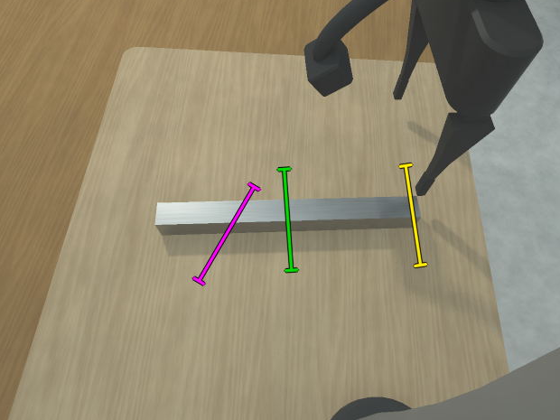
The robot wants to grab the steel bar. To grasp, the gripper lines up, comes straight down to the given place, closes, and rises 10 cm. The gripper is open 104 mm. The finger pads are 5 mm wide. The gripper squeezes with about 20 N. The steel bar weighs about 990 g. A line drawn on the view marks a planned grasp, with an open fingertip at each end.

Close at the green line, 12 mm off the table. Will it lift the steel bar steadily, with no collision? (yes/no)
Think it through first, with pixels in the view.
Open fingertips: (284, 169) and (291, 270)
Way in: clear.
The fingers overlap it by 12 mm from their tips.
Width at the pads: 21 mm
Once gripped, the pads press on it head-on.
Weight: about 990 g
Center of mass: (288, 215), 1 mm horizontally from the middle of where it's gripped
The pads can hold that.
Answer: yes
